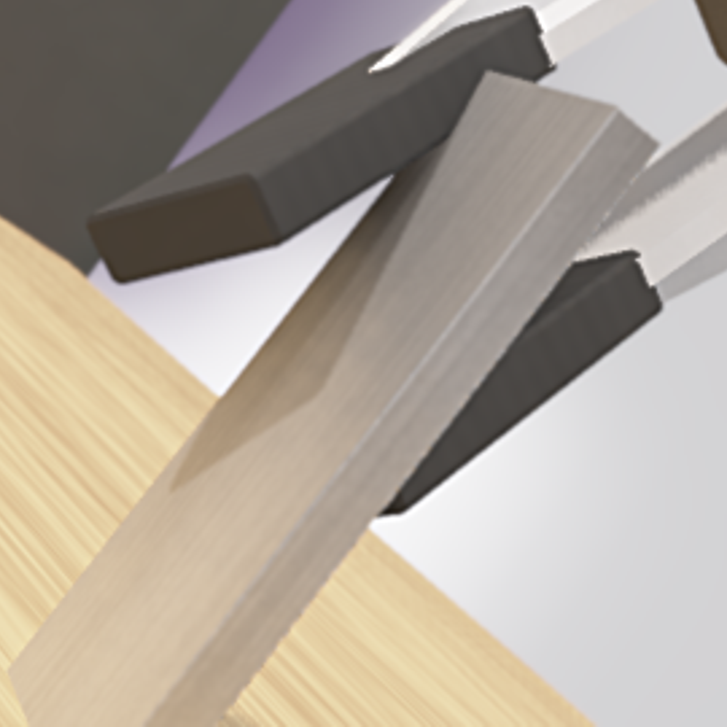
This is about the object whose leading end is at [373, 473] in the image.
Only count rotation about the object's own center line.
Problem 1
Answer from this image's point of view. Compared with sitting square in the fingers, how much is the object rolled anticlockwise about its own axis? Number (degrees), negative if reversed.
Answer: 26.8
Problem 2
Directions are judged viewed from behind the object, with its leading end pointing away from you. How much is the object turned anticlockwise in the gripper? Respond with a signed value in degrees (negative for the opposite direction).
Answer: -26.8
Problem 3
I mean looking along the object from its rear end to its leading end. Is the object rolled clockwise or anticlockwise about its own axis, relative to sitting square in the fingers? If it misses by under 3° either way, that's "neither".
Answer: Clockwise
